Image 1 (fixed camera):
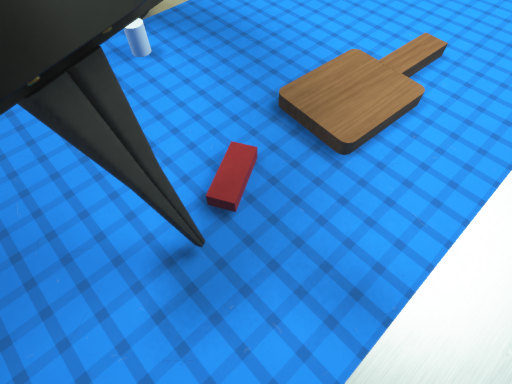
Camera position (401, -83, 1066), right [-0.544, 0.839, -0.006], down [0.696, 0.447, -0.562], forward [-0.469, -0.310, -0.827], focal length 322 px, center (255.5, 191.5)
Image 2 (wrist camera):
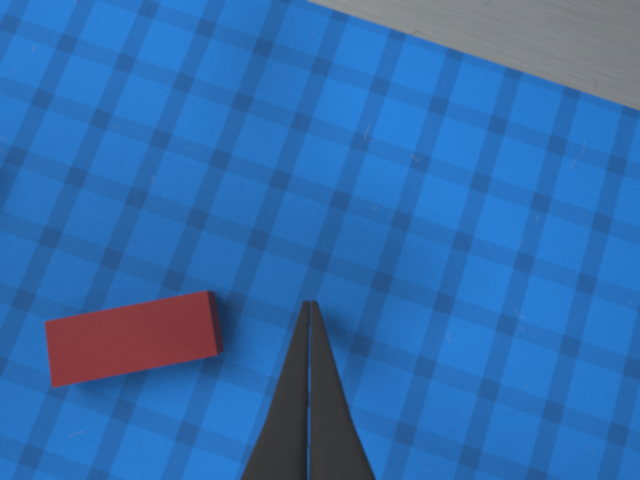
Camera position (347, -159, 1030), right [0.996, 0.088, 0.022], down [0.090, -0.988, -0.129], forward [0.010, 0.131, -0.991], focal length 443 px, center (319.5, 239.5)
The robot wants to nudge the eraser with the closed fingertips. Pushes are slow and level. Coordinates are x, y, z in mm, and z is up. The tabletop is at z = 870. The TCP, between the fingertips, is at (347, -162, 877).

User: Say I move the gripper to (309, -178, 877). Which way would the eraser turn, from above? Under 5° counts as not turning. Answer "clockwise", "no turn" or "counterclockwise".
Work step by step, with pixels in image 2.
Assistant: The push goes from (310, 307) to (191, 345).
In image 2, it goes mostly left.
The center of mass is at (137, 336).
The push's line passes below the center of mass.
Pushing left, below the center of mass, turns it clockwise.
Answer: clockwise

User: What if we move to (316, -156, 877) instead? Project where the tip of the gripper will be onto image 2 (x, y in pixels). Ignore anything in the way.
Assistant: (222, 282)
